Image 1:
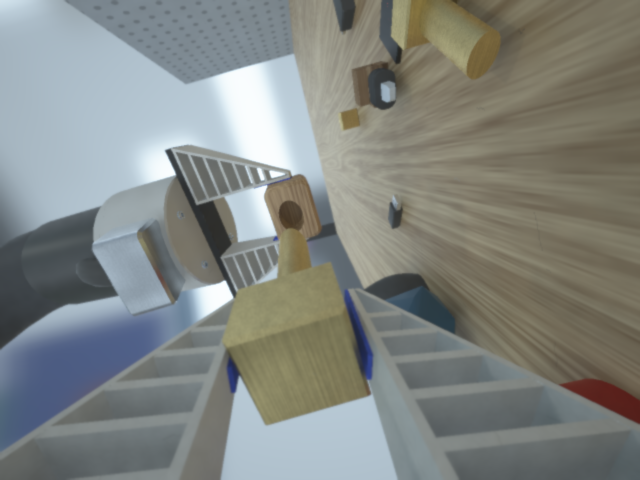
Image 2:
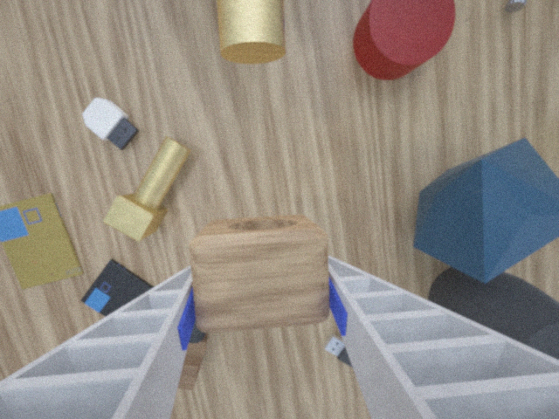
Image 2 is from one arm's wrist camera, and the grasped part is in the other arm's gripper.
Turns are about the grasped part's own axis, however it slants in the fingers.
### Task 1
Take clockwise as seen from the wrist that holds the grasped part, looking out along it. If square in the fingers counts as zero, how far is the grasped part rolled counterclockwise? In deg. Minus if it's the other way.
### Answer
14

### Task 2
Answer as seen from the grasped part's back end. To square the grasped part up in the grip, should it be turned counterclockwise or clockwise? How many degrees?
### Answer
Clockwise, 14°

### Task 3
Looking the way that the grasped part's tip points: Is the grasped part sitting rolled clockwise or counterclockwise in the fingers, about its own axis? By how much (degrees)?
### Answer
Counterclockwise, 14°

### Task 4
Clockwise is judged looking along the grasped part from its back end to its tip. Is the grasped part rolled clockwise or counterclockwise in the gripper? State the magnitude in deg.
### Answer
Counterclockwise, 14°
